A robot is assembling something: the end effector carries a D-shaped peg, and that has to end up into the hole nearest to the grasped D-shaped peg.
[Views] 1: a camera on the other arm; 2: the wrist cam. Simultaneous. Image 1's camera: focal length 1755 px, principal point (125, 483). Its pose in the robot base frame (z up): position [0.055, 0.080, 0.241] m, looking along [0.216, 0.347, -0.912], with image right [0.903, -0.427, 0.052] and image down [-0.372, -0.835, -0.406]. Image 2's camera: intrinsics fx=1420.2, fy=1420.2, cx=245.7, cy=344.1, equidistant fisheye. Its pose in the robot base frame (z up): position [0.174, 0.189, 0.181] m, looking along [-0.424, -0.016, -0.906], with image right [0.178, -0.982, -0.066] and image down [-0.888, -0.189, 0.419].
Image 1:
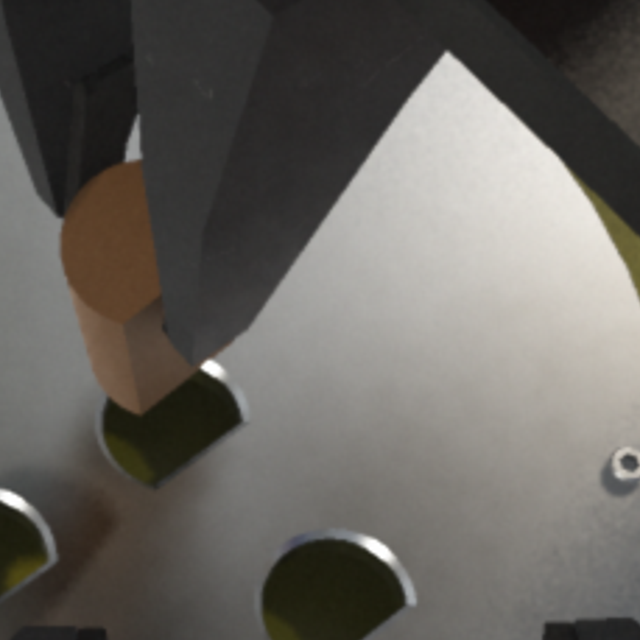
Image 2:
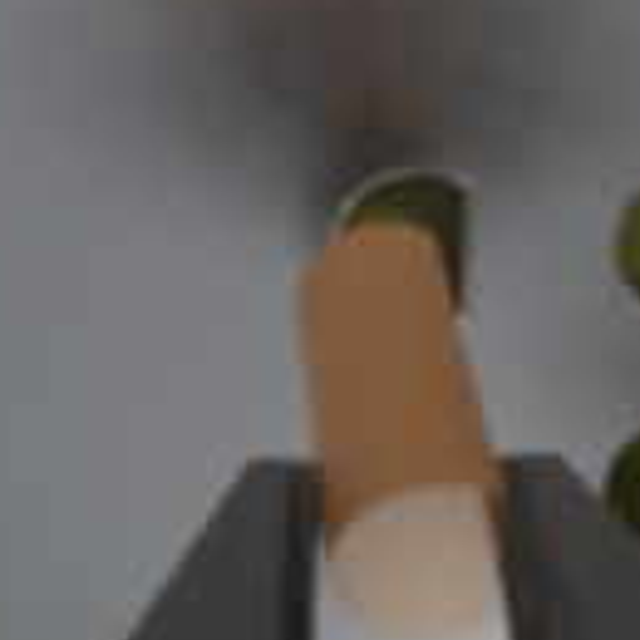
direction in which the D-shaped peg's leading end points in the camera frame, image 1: [0.06, 0.20, 0.98]
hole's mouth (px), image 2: (418, 254)
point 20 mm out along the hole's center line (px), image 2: (427, 323)
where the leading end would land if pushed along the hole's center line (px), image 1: (154, 395)
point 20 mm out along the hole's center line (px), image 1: (184, 352)

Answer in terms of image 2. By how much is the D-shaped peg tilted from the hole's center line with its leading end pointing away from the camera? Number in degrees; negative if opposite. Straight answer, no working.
-13.0
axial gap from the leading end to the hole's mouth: 14.1 mm
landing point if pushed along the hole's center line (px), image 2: (379, 251)
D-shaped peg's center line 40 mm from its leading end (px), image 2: (436, 561)
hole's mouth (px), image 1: (173, 421)
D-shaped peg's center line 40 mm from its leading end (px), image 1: (148, 244)

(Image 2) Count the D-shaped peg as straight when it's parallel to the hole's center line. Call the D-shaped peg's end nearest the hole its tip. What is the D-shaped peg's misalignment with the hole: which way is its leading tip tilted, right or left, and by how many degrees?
Left, 4.7 degrees

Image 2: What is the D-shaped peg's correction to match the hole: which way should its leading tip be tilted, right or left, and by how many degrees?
Right, 4.7 degrees
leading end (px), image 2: (382, 297)
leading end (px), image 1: (161, 346)

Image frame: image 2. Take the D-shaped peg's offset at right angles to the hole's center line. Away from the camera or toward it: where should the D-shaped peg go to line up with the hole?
Away from it

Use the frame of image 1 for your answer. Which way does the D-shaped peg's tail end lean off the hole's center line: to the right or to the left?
left

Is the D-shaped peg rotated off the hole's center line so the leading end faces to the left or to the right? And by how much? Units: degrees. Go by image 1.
right, 4.3°
